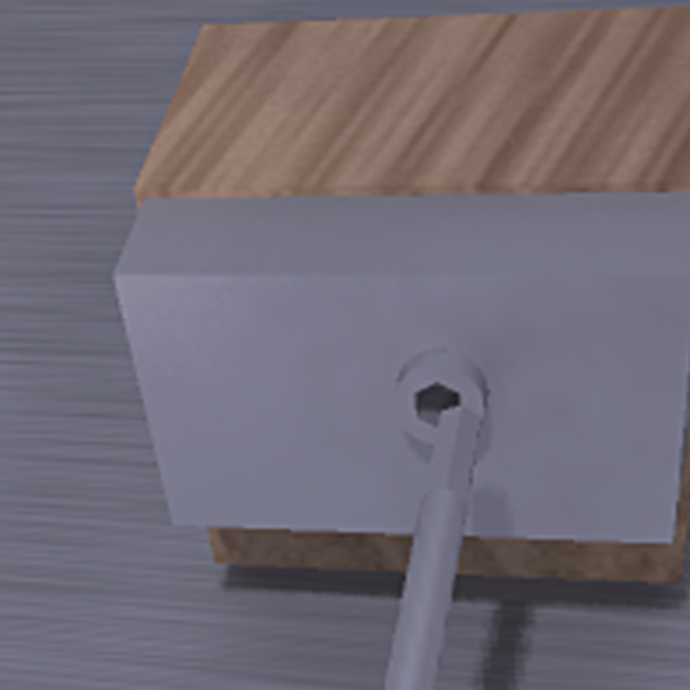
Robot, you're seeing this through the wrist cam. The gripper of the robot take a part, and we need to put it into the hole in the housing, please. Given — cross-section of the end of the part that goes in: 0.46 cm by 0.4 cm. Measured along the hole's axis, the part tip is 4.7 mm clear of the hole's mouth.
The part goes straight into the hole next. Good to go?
Not yet. Swing the part's back end 3 deg to the left and 11 deg toward the viewer, pivoting on its tip. Turn it 8 deg anticlockwise, as seen from its back end. Move the part 3 mm to the left and 3 mm away from the viewer. Then slide it straight in.
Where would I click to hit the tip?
(461, 419)
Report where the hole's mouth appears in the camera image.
(438, 406)
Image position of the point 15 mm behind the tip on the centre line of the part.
(436, 548)
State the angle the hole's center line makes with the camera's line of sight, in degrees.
38
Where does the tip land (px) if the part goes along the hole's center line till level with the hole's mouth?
(468, 388)
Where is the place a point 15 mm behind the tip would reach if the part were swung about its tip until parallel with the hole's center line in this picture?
(435, 525)
